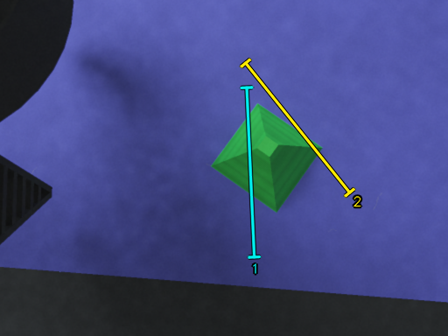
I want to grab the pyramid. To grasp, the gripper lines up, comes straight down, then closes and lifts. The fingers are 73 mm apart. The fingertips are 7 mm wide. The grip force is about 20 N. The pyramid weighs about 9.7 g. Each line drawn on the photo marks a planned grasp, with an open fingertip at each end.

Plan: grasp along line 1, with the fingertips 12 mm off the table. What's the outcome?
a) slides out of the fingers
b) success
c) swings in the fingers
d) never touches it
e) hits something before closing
a
